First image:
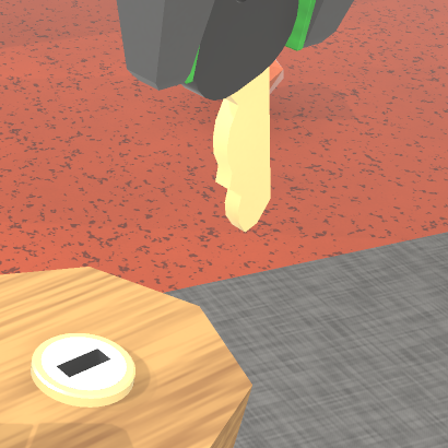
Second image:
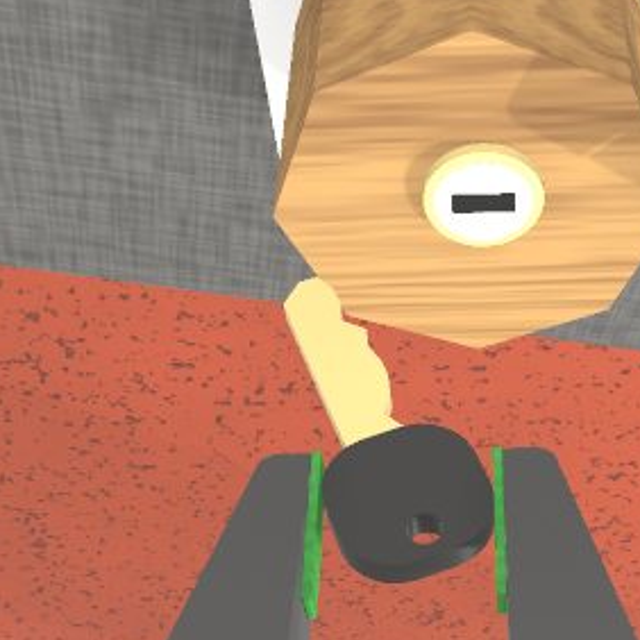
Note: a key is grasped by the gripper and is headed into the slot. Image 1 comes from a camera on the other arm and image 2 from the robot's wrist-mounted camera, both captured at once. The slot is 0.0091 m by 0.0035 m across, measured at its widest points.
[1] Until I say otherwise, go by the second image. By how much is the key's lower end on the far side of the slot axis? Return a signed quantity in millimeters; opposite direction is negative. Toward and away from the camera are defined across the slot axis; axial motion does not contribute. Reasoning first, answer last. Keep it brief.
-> The second image: leading end at [309, 287], slot at [483, 203]
The first image: leading end at [244, 223], slot at [83, 362]
Let g be the gap along the axis, d the offset away from the second image's camera, and s the offset to the right in the second image
s ≈ -23.3 mm
In the second image it looks 9.8 mm out along the axis: 0.66 g + 0.75 d + 0.07 s = 9.8
In the first image it looks 21.5 mm across the axis (right is positive): -0.64 d - 0.77 s = 21.5
Solving: g = 23.6 mm, d = -5.6 mm
=> -5.6

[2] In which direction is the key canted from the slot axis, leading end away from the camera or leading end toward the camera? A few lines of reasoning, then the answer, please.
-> If it were straight, the key would be seen about 46° from end-on
It's seen about 44° from end-on
Its back end leans 46 - 44 = 2° toward the camera, so its leading end points away from the camera
=> Away

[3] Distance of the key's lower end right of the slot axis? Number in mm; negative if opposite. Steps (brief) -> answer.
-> Leading end at [309, 287], slot at [483, 203]
Gap along the axis ≈ 23.8 mm
Pushed straight in, it lands at [320, 164]
Its miss has a component of 164.2 px left
Scale that way ≈ 7.04 px/mm
Offset = 164.2 / 7.04 = 23.3 mm
=> -23.3

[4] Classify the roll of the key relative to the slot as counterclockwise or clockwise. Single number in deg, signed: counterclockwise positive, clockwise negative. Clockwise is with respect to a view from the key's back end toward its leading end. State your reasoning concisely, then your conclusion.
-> Across its leading end, its midline runs from [300, 290] to [318, 284]
Matched to the slot, that would run from [300, 290] to [318, 284]
So it's rolled about 0°
=> 0

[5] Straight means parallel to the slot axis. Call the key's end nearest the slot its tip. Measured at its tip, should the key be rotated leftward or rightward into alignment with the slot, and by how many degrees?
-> Rightward, 21°
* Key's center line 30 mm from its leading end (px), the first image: [237, 64]
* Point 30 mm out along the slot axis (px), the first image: [107, 206]
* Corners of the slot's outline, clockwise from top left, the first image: [55, 366], [97, 348], [111, 359], [69, 377]
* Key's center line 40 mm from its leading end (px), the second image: [418, 522]
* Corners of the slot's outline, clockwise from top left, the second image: [451, 194], [515, 192], [514, 211], [452, 213]
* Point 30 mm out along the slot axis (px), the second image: [487, 359]
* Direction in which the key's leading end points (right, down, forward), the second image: [-0.37, -0.75, 0.54]
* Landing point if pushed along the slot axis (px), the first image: [213, 343]
